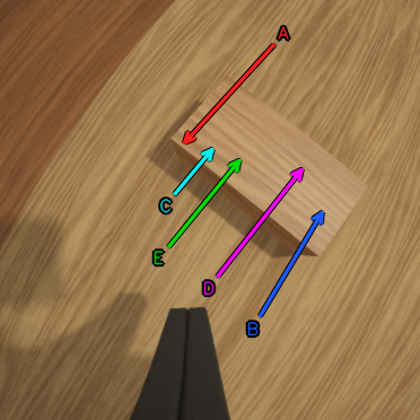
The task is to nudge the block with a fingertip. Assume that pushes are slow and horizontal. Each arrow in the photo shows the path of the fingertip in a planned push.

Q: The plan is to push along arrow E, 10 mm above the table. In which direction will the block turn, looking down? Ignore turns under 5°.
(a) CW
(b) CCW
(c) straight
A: a
